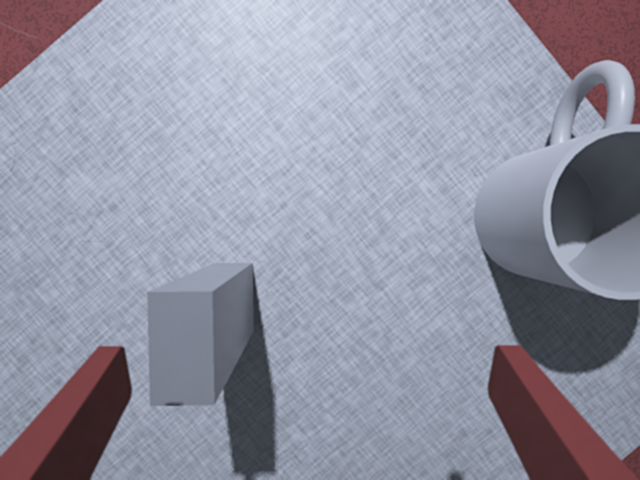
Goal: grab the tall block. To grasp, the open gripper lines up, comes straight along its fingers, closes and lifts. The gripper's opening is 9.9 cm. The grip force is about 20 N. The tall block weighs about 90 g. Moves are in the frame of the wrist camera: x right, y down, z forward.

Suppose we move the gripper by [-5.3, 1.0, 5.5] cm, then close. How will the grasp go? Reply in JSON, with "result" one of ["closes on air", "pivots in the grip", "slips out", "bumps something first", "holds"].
{"result": "holds"}

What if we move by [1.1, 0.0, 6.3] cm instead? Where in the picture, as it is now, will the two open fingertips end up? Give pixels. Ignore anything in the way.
[219, 325] and [459, 324]
